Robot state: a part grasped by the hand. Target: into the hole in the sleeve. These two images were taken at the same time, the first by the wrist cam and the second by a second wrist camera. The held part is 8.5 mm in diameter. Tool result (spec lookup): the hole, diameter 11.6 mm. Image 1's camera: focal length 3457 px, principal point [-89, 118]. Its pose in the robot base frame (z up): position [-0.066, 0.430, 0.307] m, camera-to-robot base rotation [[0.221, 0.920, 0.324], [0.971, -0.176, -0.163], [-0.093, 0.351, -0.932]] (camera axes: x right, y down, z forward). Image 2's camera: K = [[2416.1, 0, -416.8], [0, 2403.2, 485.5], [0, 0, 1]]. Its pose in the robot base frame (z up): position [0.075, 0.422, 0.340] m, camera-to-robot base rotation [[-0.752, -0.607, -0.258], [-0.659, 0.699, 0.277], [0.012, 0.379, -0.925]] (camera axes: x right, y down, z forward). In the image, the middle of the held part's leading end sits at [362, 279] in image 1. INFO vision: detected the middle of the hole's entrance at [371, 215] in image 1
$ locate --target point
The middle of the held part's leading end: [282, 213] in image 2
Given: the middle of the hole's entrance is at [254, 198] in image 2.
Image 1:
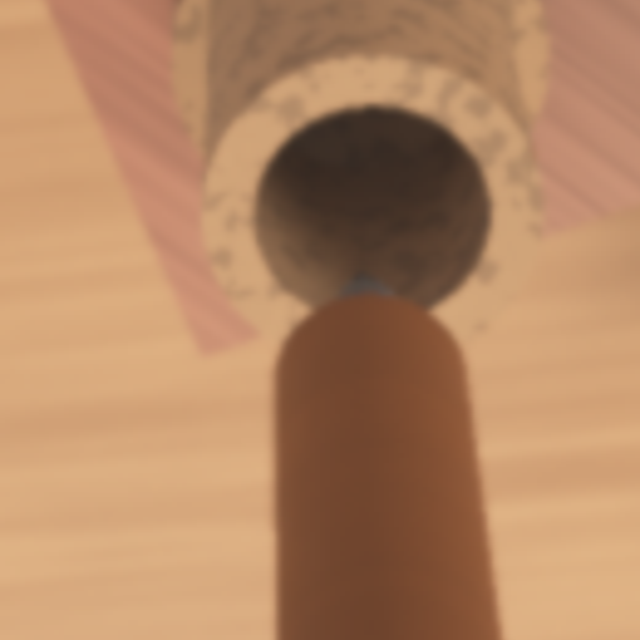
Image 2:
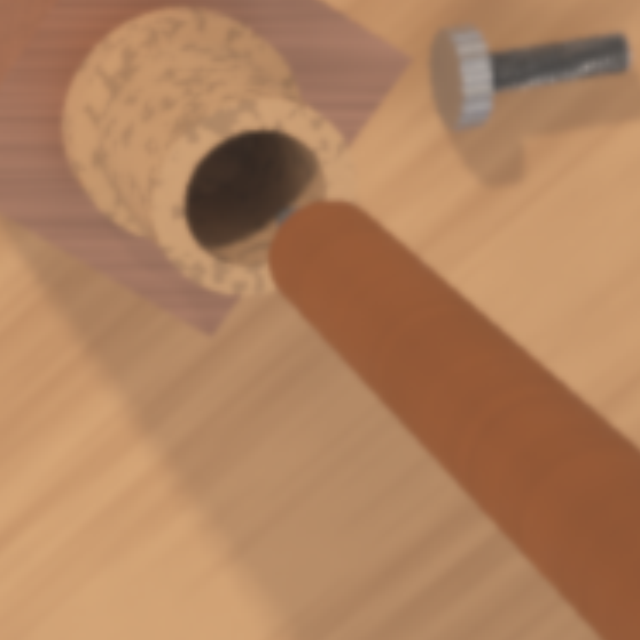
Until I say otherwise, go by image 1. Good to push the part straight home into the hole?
Yes. It's lined up and straight, so push it straight in.
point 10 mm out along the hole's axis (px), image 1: [378, 297]
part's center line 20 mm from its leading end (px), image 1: [376, 470]
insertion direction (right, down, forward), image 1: [0.09, -0.35, 0.93]
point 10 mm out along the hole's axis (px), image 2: [289, 232]
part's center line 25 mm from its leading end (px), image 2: [383, 311]
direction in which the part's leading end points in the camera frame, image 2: [-0.01, -0.38, 0.93]
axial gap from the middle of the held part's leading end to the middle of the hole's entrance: 7.0 mm
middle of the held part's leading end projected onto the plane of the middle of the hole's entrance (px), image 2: [258, 190]
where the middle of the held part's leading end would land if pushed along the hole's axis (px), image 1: [358, 223]
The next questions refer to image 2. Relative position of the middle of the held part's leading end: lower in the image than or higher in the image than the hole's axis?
higher
